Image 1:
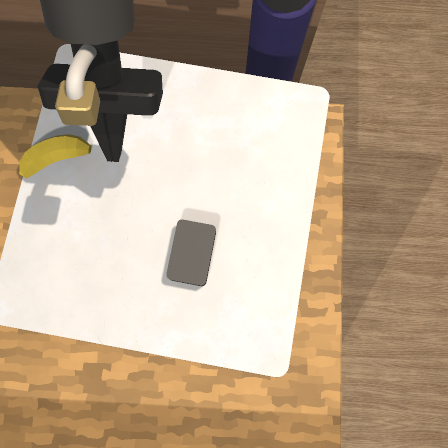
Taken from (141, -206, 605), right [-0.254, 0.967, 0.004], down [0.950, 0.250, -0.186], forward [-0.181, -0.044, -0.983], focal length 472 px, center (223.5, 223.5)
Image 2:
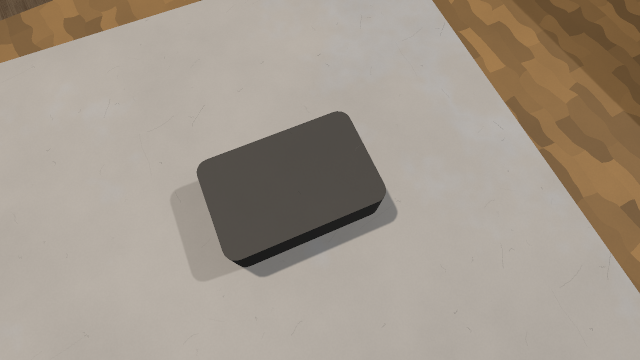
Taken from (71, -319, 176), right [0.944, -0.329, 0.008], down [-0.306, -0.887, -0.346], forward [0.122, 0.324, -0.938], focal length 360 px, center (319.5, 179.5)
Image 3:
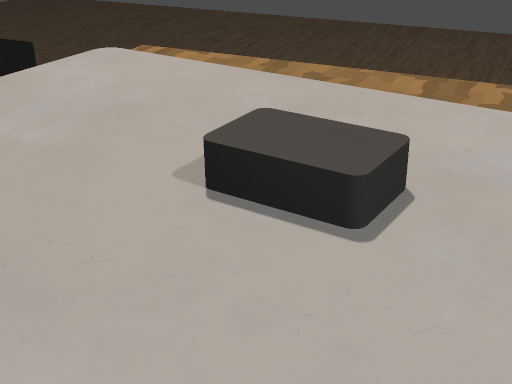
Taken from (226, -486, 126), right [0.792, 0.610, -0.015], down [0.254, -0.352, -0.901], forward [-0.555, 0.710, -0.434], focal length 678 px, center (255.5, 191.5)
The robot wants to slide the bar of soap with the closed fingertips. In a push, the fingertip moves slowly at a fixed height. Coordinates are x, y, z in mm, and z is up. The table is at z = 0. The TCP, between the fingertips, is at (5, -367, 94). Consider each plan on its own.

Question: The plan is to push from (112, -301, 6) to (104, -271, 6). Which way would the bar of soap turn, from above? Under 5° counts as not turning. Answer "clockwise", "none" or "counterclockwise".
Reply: counterclockwise

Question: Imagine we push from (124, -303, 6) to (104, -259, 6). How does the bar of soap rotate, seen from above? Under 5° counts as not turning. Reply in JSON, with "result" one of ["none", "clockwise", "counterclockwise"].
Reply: {"result": "counterclockwise"}

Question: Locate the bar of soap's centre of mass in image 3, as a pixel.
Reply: (305, 162)

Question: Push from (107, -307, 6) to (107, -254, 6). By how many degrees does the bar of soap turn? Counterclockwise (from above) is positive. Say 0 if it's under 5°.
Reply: 33

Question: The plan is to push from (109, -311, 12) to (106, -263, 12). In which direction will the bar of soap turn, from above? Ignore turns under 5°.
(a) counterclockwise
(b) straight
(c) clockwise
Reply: a

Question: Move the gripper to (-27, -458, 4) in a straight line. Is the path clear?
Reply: No.

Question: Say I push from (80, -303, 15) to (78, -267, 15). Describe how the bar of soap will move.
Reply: It slides along with almost no turn.

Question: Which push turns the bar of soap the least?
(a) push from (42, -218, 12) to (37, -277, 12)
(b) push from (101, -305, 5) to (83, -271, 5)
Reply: (b)

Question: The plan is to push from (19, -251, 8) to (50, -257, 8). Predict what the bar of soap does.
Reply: It slides along with almost no turn.

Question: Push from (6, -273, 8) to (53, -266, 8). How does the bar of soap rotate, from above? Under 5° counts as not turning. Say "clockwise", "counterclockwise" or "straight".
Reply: straight
